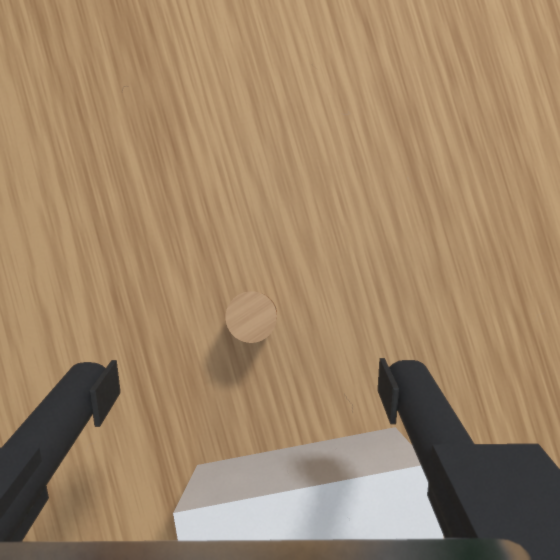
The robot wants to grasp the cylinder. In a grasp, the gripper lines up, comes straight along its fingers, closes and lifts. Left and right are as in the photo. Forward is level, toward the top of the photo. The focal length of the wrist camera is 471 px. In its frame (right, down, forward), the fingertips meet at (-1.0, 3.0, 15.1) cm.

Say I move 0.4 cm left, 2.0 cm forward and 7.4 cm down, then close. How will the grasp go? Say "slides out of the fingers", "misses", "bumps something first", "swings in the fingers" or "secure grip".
secure grip

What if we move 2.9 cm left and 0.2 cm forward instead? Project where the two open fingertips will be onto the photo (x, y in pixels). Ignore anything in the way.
(29, 368) and (288, 366)

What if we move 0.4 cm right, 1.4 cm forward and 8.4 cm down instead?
(183, 320) and (349, 319)

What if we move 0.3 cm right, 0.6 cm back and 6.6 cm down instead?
(174, 365) and (354, 364)

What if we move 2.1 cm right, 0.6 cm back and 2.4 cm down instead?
(196, 380) and (420, 379)
